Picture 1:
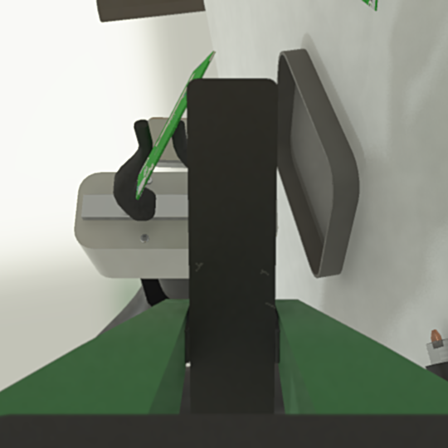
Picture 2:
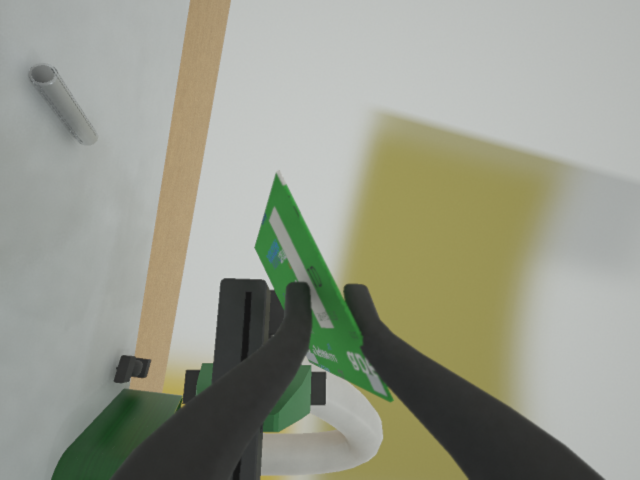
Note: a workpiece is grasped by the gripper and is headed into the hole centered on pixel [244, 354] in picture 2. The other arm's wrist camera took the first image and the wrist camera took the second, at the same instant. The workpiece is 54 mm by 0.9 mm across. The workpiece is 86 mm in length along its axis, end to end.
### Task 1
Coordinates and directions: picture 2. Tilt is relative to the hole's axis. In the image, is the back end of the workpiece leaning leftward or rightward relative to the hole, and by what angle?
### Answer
Rightward, 8°
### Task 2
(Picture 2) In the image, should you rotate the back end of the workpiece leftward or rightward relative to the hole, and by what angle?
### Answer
Leftward, 8°
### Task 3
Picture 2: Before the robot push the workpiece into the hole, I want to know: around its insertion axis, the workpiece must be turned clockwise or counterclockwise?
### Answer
Clockwise
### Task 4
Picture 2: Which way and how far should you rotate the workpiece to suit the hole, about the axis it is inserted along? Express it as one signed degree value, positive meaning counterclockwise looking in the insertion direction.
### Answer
-29°
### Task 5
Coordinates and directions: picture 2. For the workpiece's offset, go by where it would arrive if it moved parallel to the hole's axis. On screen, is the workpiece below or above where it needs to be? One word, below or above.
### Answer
above
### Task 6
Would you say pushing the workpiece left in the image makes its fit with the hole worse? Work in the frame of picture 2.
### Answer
No
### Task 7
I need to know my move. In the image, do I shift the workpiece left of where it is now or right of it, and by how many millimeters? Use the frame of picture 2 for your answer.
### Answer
Left of it, 16.3 mm
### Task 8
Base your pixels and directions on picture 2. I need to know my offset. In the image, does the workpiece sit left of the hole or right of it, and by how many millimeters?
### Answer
Right of it, 16.3 mm
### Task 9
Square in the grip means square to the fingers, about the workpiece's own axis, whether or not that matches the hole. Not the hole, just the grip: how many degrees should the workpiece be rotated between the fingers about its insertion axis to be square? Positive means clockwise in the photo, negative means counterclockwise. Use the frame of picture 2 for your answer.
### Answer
29°
